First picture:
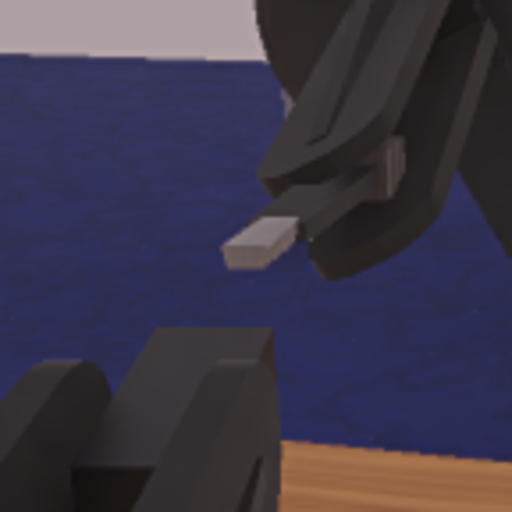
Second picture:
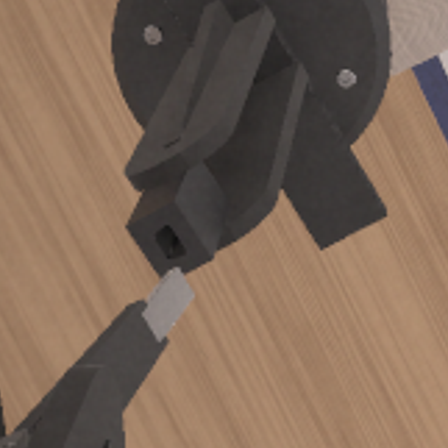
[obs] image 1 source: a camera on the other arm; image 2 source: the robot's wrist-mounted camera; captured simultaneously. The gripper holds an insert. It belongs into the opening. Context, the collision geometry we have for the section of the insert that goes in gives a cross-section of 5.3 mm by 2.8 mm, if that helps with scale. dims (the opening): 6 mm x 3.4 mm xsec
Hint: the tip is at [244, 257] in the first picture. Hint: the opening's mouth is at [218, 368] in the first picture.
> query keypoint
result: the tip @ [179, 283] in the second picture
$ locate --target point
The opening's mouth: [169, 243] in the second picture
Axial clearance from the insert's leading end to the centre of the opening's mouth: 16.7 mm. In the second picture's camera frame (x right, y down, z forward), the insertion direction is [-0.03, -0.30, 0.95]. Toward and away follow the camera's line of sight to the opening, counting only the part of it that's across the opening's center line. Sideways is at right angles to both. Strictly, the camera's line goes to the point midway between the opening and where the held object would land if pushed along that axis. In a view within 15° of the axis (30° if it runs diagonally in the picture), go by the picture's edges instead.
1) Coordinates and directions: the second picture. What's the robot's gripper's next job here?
Tilt the insert's tail end 10.4 degrees right and 5.9 degrees to the near side, pivoting on its tip. Move the insert 4 mm left and 3 mm to the far side. Then guide it straight in.
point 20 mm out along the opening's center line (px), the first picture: [263, 278]
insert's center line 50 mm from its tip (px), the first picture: [356, 170]
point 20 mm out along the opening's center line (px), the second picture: [146, 301]
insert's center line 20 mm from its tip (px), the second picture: [123, 356]
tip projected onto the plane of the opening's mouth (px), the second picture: [195, 236]
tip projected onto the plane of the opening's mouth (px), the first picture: [204, 330]
